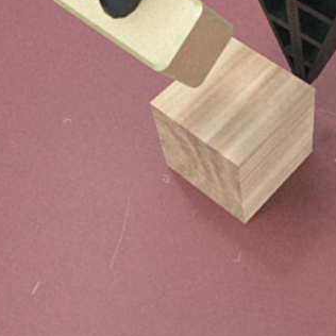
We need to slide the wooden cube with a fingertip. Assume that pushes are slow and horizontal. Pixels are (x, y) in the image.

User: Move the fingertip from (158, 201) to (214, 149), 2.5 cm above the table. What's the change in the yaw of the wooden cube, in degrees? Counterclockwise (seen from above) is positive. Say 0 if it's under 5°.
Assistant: 0
